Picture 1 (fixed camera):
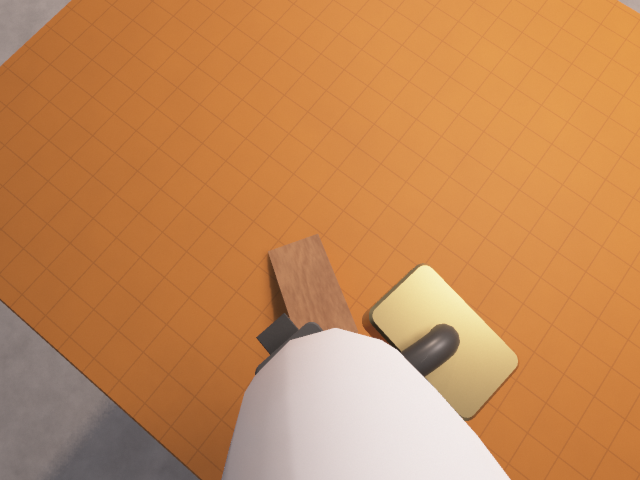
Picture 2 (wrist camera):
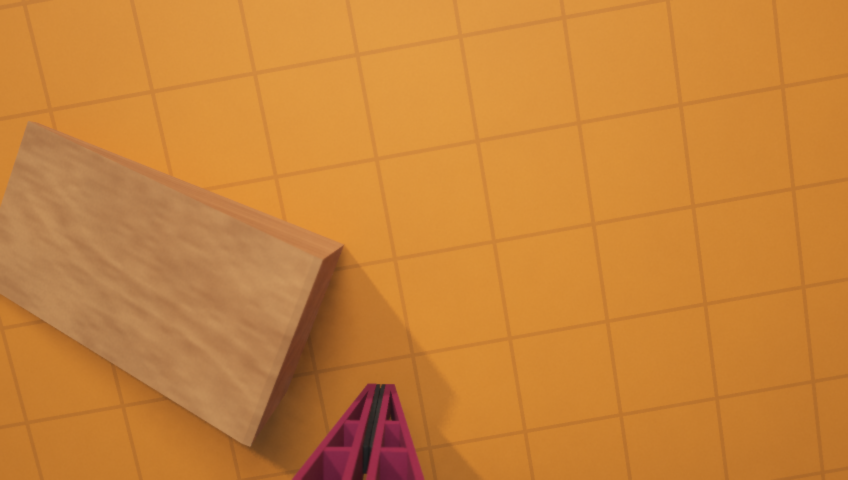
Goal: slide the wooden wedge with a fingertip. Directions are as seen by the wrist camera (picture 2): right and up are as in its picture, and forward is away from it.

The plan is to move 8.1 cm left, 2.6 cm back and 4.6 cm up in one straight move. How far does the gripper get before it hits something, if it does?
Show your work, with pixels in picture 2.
Path of the gripper's tip: [381, 394] to [20, 230]
Height above the table: 0.5 cm to 2.5 cm
After 1.8 cm, a finger hits the wooden wedge at [273, 385].
Answer: About 1.8 cm

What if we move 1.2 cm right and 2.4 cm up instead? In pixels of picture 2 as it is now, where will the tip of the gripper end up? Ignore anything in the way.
[421, 310]
